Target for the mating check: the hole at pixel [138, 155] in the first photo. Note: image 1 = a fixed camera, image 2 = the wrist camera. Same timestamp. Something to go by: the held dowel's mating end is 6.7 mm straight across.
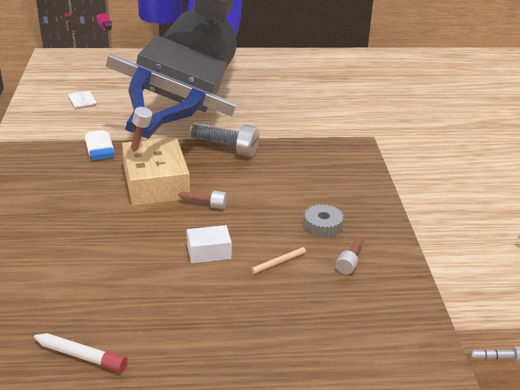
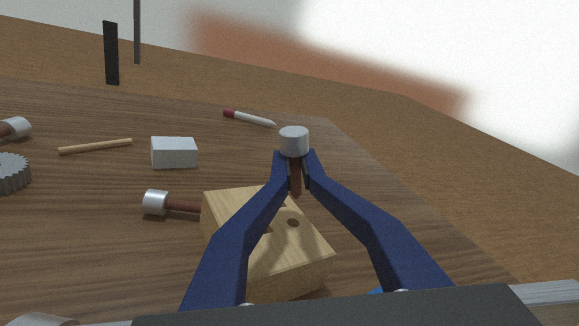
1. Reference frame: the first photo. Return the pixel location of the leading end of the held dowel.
(133, 151)
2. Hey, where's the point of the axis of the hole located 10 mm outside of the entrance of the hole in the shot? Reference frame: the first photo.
(137, 145)
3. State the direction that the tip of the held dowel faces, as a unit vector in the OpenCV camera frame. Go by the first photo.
[-0.30, 0.76, 0.58]
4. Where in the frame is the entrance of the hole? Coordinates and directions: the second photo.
(293, 222)
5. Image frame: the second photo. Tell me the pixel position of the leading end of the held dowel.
(296, 198)
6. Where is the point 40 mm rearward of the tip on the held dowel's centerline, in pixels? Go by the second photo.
(293, 135)
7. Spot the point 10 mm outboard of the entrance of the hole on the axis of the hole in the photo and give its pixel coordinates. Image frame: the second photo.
(297, 208)
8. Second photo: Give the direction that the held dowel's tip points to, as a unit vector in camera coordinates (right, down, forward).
[0.04, 0.88, 0.47]
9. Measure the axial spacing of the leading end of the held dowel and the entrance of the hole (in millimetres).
10 mm
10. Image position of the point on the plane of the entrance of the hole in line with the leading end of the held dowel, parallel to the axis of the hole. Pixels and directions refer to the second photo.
(292, 211)
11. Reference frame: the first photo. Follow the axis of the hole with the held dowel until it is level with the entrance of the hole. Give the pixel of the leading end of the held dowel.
(134, 160)
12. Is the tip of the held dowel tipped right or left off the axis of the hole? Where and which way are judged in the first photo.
Left
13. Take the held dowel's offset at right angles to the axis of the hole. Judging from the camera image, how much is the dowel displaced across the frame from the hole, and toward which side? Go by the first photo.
4 mm toward the left
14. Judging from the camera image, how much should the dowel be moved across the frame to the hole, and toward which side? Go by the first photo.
4 mm toward the right
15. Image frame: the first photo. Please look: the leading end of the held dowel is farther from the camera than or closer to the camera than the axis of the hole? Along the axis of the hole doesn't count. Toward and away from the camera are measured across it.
Closer
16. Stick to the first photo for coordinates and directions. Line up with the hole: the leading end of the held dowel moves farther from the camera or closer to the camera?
Farther
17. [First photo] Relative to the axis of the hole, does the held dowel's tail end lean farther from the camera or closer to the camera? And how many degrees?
Closer, 6°
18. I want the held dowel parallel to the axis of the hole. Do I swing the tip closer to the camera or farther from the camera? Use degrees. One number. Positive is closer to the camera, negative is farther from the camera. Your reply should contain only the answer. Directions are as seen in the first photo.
+6
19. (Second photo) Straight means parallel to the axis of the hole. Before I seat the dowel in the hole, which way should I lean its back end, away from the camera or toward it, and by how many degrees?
Away from the camera, by 4 degrees.
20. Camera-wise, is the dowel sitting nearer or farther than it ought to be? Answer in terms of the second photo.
farther
